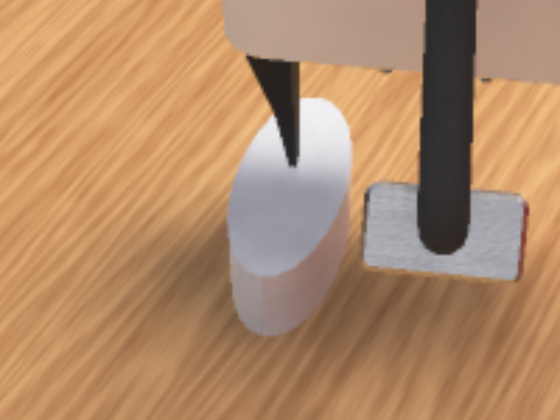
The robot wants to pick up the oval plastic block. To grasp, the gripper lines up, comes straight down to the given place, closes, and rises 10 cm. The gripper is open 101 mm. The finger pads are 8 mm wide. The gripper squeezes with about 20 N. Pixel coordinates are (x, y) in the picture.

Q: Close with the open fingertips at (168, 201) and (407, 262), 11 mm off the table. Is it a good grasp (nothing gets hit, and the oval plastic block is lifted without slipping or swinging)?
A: Yes.
